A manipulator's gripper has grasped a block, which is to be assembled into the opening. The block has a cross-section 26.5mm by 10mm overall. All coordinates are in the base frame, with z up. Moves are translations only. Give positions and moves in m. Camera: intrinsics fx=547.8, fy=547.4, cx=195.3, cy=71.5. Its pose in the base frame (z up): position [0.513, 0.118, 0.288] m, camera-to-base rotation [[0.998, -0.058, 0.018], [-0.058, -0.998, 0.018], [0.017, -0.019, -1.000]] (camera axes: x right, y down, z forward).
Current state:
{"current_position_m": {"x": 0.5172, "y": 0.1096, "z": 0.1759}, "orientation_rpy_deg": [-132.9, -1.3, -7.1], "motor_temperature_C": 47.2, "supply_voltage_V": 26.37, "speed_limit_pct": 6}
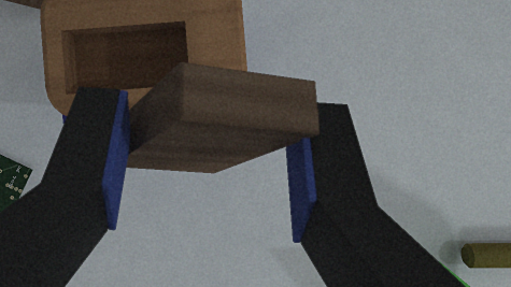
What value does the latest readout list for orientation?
[-132.9, -1.3, -7.1]
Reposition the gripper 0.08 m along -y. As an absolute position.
{"x": 0.5172, "y": 0.0296, "z": 0.1759}
